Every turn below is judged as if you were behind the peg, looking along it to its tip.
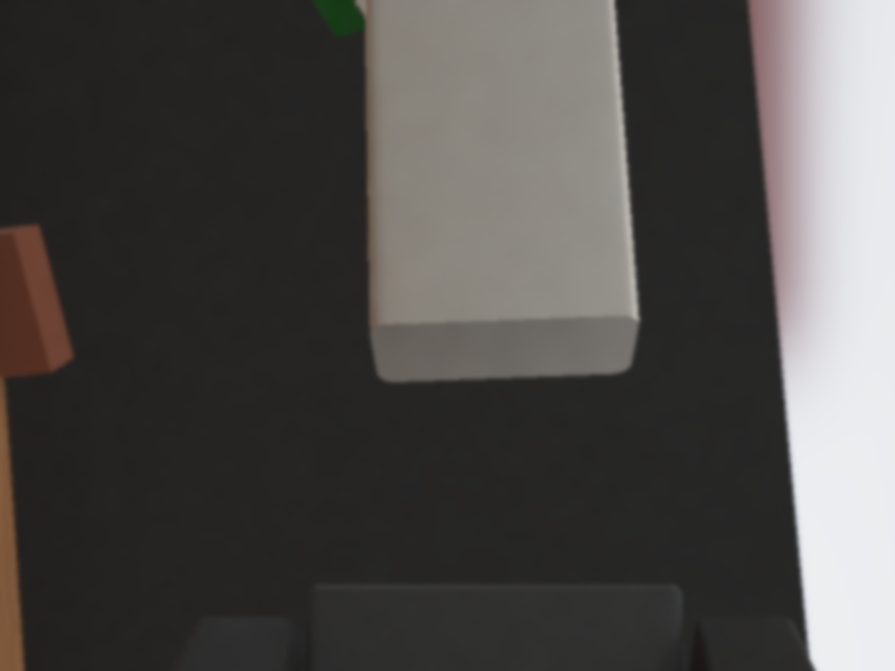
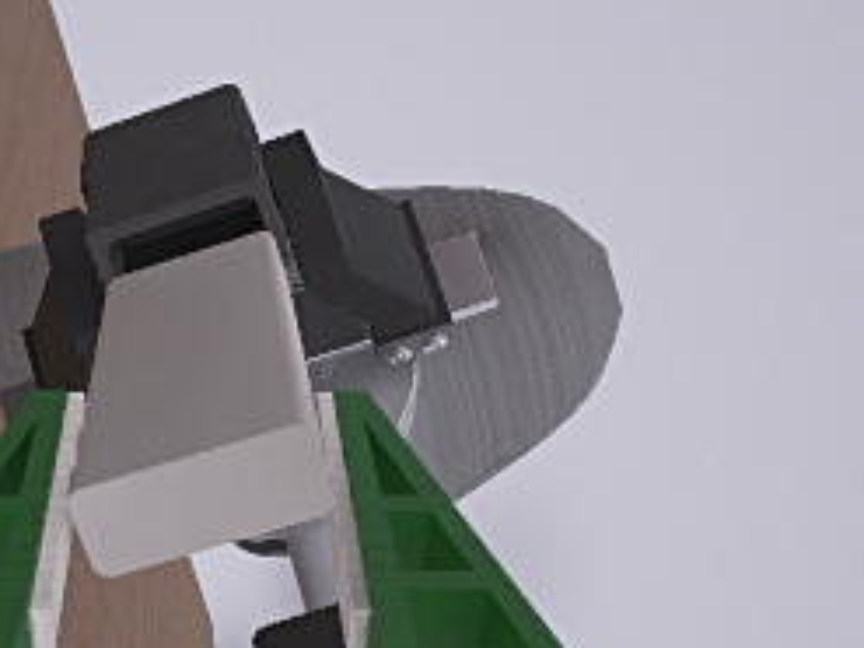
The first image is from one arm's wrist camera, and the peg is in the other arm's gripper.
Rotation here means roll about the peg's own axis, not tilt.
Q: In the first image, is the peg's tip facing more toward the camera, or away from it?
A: Toward
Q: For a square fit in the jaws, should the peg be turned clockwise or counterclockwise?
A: Clockwise
